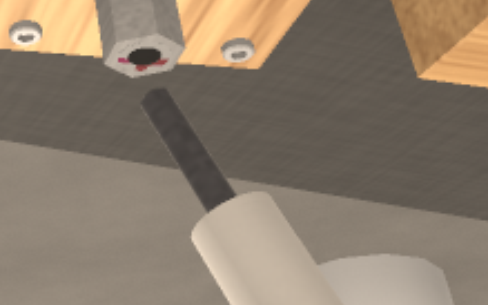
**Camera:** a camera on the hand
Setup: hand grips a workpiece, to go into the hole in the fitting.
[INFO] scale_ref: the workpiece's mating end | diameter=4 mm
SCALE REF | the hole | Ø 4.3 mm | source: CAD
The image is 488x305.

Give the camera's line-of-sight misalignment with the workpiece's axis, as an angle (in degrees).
63 degrees
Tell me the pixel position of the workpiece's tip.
[152, 95]
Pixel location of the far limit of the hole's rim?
[146, 65]
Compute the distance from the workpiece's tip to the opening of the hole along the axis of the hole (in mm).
6 mm
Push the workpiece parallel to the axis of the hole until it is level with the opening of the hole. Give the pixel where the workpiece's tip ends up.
[145, 54]
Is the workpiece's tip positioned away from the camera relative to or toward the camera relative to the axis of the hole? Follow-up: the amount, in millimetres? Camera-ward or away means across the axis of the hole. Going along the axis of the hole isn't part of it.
0 mm
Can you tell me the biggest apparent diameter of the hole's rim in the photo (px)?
34 px
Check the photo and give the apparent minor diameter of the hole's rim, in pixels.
18 px
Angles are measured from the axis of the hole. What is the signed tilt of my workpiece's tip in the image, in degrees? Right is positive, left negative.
-20°
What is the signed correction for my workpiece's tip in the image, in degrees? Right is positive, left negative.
20°
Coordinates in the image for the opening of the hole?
[144, 56]
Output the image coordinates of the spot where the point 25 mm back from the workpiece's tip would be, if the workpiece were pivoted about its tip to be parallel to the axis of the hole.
[186, 294]
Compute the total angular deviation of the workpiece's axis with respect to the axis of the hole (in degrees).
20 degrees
